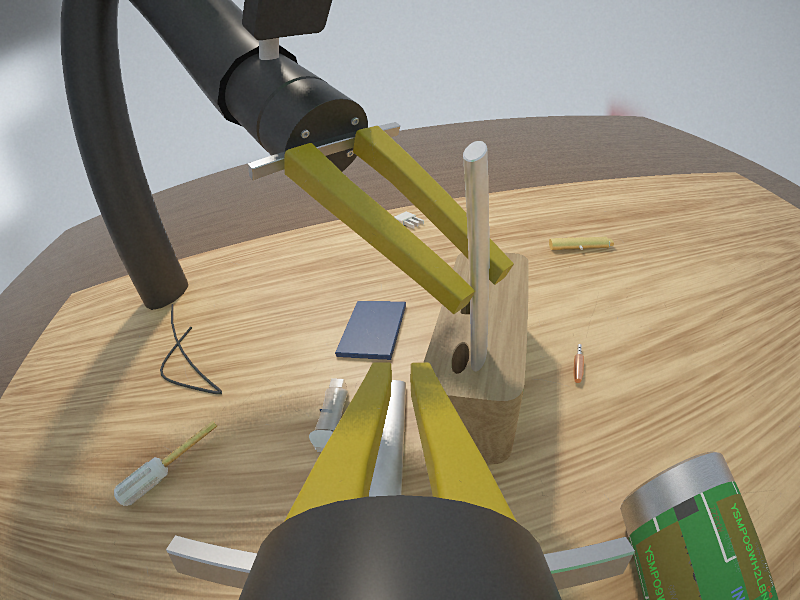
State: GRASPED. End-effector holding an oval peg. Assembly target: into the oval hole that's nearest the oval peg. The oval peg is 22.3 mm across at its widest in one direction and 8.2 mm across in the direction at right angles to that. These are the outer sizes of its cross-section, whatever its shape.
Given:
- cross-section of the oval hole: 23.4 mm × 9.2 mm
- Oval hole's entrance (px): (460, 357)
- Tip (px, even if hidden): (478, 356)
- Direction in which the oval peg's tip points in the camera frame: [0.14, 0.74, 0.65]
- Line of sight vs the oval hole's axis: 43.8°
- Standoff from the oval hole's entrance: 1.7 mm
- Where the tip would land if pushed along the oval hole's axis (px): (478, 358)
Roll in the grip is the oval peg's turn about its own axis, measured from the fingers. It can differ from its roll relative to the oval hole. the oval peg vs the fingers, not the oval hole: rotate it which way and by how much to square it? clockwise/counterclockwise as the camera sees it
clockwise, 28.6°
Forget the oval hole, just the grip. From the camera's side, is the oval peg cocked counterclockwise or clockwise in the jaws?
counterclockwise
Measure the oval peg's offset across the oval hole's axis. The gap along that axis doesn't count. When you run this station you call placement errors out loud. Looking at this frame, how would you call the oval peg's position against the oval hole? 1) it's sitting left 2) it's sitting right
2
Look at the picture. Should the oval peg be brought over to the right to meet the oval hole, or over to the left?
left
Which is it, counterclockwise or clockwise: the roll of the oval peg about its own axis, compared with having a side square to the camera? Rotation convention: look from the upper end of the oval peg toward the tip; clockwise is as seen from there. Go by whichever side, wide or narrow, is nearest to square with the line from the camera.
Clockwise
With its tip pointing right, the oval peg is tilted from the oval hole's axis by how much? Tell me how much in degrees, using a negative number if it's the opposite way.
+0.1
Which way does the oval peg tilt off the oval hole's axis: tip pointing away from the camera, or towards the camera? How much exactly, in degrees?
Away, 4.4°
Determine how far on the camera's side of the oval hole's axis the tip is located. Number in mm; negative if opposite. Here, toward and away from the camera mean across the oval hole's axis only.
+0.9
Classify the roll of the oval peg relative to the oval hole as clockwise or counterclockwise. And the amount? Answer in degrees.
Clockwise, 2.9°
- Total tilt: 4.4°
